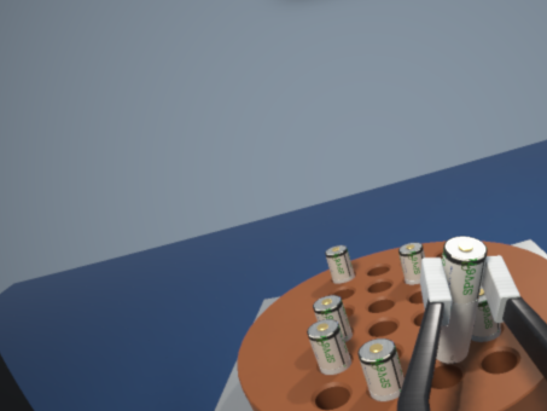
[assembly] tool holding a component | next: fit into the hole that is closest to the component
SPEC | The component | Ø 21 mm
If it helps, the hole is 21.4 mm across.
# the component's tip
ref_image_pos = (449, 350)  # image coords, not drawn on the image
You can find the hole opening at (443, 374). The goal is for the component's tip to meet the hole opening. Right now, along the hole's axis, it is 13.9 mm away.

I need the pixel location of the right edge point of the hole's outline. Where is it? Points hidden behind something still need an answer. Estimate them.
(462, 370)
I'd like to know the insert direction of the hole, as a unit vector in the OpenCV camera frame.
[0.23, 0.96, 0.19]
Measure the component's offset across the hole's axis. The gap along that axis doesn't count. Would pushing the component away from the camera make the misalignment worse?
Yes
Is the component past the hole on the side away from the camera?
Yes
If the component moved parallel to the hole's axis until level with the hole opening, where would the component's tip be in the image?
(452, 368)
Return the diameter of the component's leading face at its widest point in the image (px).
37 px
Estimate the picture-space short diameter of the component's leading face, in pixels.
26 px
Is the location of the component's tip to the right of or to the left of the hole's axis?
right
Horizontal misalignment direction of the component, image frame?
right
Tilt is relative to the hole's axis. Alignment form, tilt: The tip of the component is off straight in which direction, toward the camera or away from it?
The tip is off straight by 11° away from the camera.
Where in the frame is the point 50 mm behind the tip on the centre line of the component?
(460, 281)
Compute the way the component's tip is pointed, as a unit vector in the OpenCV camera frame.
[0.00, 0.92, 0.38]
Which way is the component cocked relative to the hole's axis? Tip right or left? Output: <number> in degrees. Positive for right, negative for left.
-13
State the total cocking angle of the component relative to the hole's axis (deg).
17 degrees
